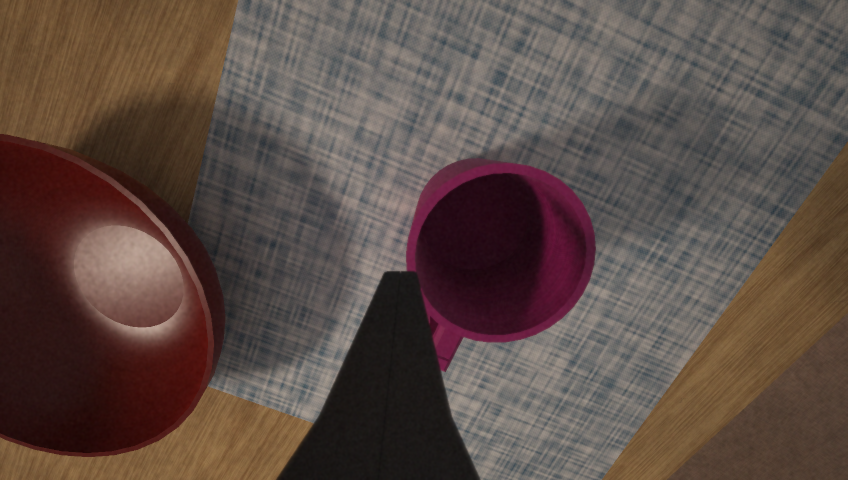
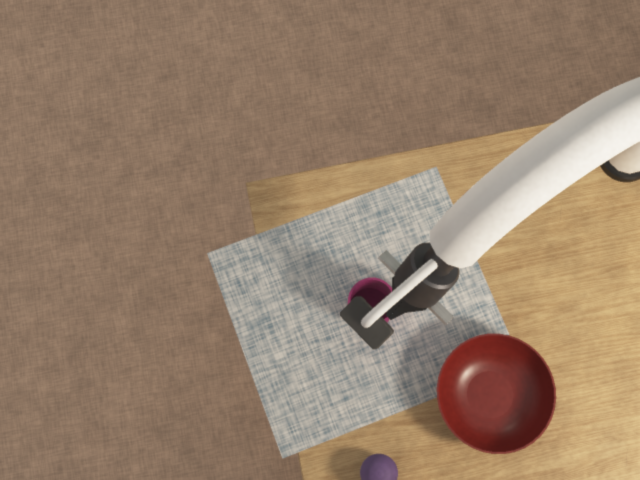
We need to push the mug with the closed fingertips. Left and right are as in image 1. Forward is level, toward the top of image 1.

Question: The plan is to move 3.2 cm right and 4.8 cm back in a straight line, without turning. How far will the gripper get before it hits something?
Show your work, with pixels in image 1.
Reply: Path of the gripper's tip: (401, 276) to (491, 402)
Height above the table: 10.3 cm to 10.3 cm
Nothing is in the way.
Answer: All the way
